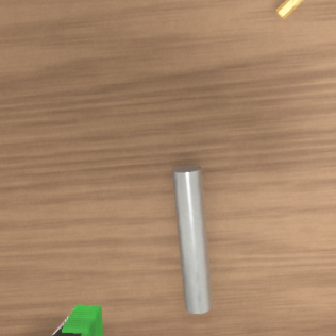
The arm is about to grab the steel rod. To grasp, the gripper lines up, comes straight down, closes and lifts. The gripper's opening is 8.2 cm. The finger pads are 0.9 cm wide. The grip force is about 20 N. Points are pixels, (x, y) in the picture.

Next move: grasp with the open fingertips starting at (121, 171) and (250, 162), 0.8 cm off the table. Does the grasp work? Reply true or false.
true
